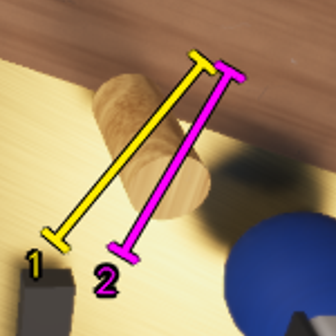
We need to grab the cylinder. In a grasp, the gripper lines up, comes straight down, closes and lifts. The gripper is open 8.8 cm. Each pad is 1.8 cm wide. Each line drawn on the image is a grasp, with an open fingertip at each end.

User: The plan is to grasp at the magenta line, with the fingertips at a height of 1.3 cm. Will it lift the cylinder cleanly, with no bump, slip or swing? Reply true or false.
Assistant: false
